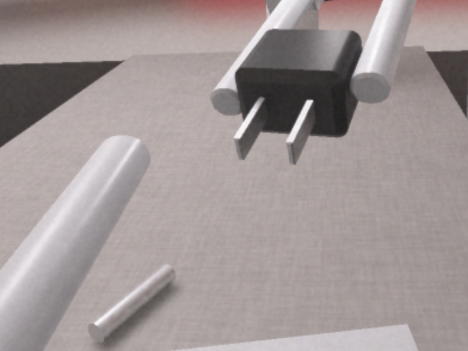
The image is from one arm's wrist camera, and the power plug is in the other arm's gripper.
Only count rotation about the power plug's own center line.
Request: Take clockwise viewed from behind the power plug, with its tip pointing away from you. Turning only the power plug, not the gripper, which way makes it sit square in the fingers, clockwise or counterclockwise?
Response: Clockwise
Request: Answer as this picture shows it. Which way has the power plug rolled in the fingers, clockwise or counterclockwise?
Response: Clockwise
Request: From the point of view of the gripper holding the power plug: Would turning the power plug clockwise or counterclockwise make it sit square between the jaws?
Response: Clockwise
